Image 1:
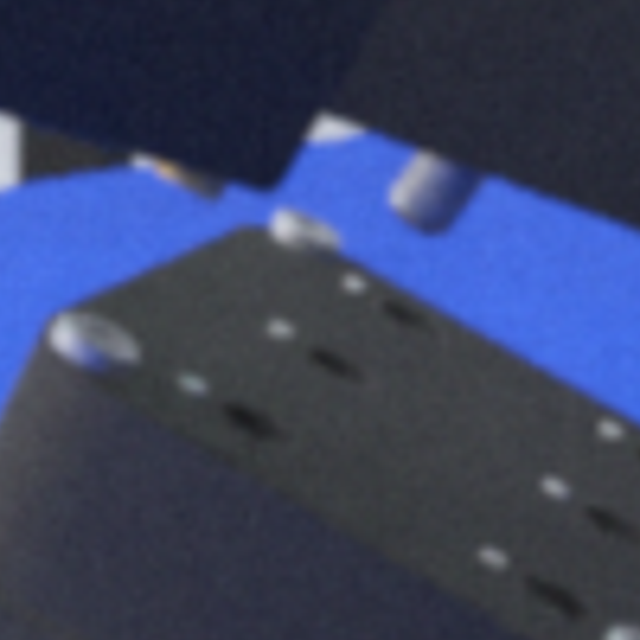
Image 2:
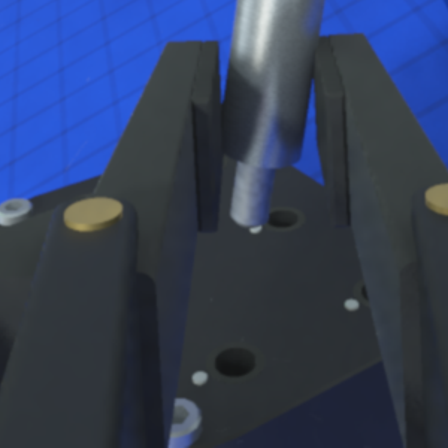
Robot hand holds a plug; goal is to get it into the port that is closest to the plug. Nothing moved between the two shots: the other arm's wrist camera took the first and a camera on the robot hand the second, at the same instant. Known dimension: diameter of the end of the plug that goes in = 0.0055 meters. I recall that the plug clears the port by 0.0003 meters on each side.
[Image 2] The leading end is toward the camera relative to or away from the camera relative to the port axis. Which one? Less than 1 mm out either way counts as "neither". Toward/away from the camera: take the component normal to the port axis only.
away

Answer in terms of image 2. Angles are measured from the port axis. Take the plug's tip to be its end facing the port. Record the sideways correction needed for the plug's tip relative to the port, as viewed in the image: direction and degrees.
Right, 11°

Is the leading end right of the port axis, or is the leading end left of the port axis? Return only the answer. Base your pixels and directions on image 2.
right

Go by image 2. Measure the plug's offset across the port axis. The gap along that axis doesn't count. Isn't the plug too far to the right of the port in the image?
Yes

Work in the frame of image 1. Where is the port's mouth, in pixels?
(254, 423)

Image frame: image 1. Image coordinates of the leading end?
(412, 219)

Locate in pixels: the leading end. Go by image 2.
(248, 221)

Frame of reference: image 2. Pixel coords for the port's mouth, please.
(235, 362)

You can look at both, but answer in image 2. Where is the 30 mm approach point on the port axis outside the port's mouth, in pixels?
(223, 165)

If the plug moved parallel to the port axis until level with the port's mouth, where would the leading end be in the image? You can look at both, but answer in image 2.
(255, 351)

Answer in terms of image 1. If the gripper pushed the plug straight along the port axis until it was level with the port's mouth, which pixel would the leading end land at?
(293, 445)
